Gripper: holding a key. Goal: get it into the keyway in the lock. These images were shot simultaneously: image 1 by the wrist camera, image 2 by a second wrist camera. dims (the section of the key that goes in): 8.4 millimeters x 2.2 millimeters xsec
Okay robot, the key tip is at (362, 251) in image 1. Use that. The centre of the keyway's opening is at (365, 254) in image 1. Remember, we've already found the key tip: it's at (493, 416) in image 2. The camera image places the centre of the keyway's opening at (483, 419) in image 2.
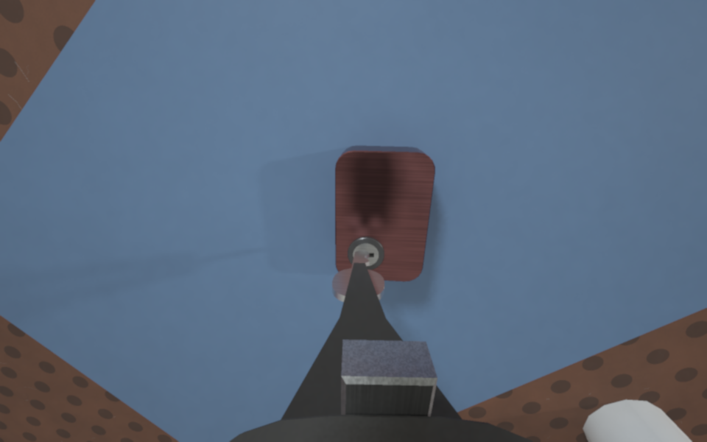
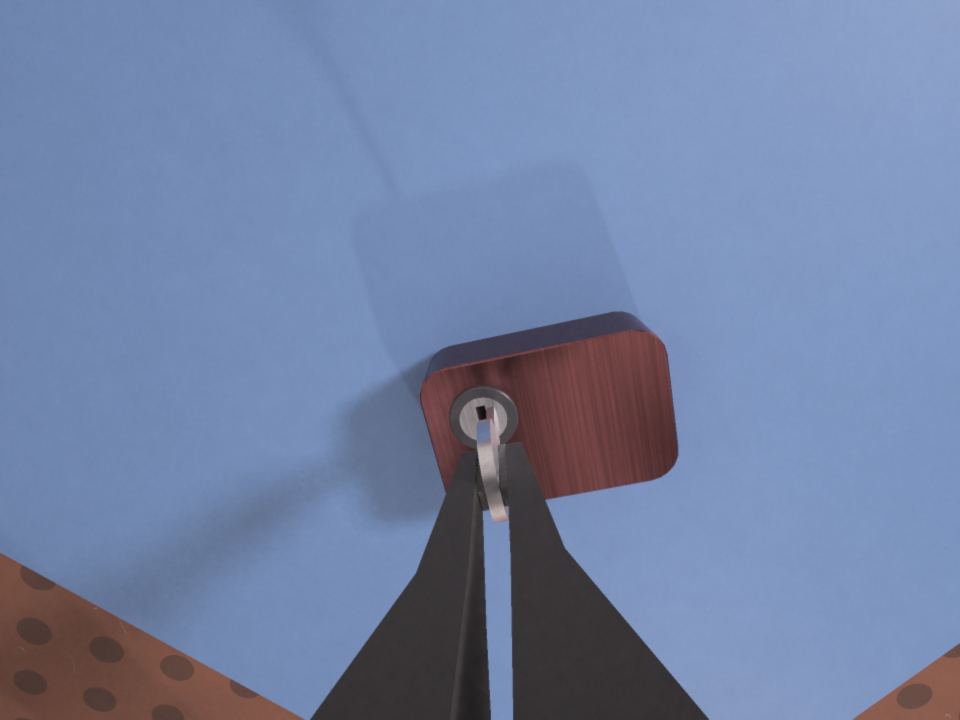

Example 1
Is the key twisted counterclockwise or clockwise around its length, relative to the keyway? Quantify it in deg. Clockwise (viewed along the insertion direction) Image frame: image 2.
0 degrees
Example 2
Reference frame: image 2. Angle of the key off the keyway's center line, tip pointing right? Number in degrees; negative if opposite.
0
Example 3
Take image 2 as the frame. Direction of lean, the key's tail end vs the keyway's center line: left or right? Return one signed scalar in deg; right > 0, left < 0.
0
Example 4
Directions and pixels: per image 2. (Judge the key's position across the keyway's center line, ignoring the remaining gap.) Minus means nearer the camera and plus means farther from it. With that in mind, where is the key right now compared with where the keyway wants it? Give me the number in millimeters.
-2.5 mm
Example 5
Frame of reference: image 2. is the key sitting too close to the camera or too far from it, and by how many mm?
too close to the camera, 2.5 mm
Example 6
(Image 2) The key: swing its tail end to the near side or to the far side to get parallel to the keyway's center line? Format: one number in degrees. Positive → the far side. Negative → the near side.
2
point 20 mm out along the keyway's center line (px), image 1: (365, 273)
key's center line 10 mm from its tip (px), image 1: (361, 260)
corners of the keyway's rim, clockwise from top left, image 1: (357, 252), (374, 253), (373, 257), (357, 256)
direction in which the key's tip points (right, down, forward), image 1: [0.10, -0.37, 0.92]
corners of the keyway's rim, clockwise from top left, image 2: (475, 406), (484, 405), (491, 432), (482, 433)
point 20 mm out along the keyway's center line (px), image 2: (482, 451)
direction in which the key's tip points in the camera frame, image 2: [0.02, -0.29, 0.96]
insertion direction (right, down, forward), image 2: [0.02, -0.32, 0.95]
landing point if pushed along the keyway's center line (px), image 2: (493, 412)
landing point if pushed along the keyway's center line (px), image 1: (362, 249)
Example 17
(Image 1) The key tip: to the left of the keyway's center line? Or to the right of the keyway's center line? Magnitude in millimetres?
left, 1.8 mm
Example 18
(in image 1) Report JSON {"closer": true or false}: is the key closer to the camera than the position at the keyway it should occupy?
{"closer": true}
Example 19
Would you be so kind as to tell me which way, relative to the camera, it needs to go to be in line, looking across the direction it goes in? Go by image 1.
Away from the camera
